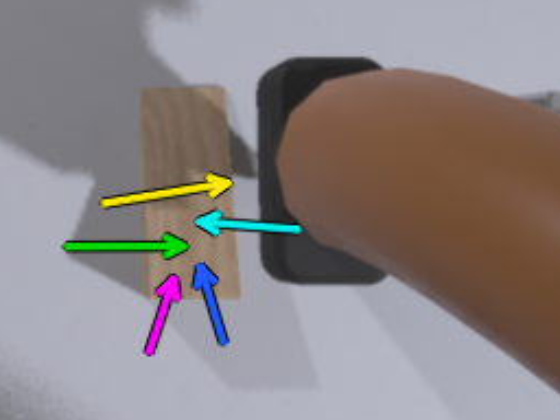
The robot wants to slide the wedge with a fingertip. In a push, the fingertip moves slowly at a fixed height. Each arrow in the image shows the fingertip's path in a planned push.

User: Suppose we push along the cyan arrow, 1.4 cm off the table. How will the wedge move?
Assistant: It slides along with almost no turn.
